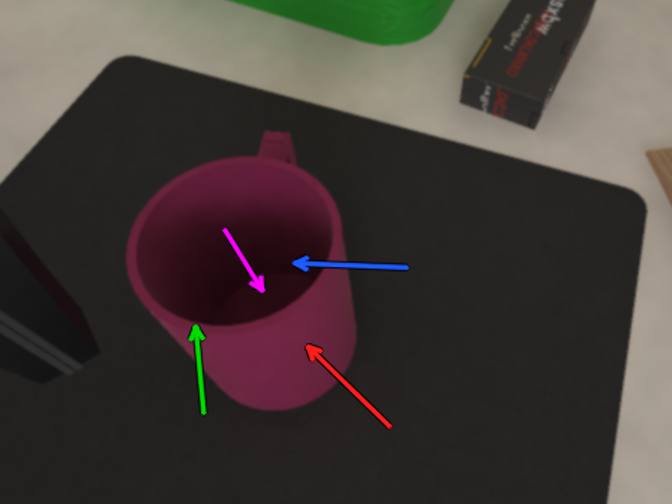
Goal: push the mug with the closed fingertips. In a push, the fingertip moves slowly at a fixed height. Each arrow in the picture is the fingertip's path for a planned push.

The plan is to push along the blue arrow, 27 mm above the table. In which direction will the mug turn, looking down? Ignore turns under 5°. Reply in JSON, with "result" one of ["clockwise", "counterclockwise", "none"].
{"result": "counterclockwise"}
